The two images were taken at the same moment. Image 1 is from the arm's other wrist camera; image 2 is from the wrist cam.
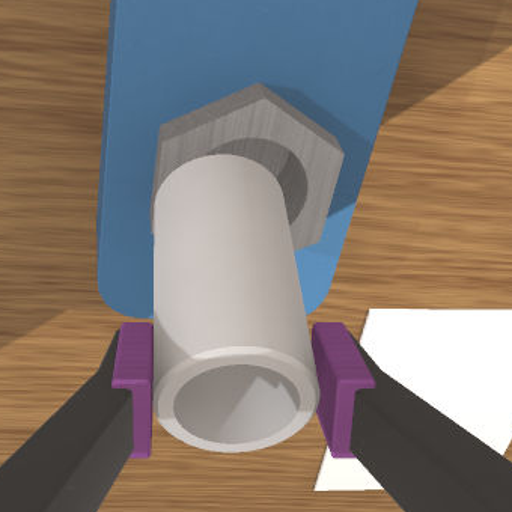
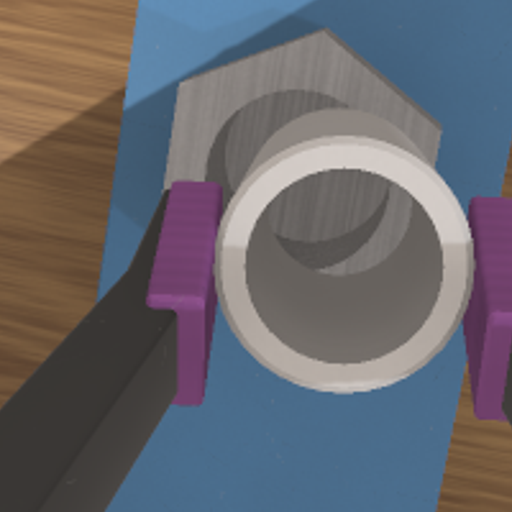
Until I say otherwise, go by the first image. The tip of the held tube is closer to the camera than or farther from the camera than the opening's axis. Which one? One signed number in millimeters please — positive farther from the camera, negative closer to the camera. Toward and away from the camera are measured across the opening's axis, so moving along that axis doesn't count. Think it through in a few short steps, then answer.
Leading end at (219, 209), opening at (245, 194)
Gap along the axis ≈ 7.6 mm
Pushed straight in, it lands at (214, 191)
Its miss has a component of 11.9 px closer to the camera
Scale that way ≈ 3.76 px/mm
Offset = 11.9 / 3.76 = 3.2 mm
So: -3.2
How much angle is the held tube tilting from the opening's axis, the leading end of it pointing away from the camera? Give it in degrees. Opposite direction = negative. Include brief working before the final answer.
Leading end at (219, 209)
50 mm back along its center line: (234, 386)
If it were straight, that would be at (256, 370)
The difference has a component of 12.0 px farther from the camera
At about 4.09 px/mm, that's 12.0 / 4.09 = 2.9 mm
Its tail end leans asin(2.9 / 50) = 3° that way, so its leading end points closer to the camera
So: -3
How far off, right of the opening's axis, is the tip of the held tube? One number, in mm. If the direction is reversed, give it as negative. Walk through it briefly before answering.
Leading end at (219, 209), opening at (245, 194)
Gap along the axis ≈ 7.6 mm
Pushed straight in, it lands at (214, 191)
Its miss has a component of 28.9 px left
Scale that way ≈ 4.46 px/mm
Offset = 28.9 / 4.46 = 6.5 mm
So: -6.5
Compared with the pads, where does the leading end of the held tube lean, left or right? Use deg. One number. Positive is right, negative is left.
-1
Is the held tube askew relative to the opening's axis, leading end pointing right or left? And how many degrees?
Right, 5°
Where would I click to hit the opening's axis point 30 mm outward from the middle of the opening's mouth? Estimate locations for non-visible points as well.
(268, 275)
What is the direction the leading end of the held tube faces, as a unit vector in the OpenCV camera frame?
[-0.01, -0.71, 0.71]
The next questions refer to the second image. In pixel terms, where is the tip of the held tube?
(339, 203)
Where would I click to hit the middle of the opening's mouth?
(297, 182)
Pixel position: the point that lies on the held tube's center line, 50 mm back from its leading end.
(343, 260)
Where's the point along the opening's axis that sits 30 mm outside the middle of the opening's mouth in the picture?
(275, 223)
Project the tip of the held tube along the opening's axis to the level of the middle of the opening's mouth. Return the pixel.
(342, 193)
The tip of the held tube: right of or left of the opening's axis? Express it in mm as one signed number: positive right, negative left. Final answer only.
7.0
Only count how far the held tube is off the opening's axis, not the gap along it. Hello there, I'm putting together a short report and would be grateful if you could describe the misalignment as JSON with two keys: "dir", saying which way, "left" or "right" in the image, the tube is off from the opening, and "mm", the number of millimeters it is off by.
{"dir": "right", "mm": 7.0}
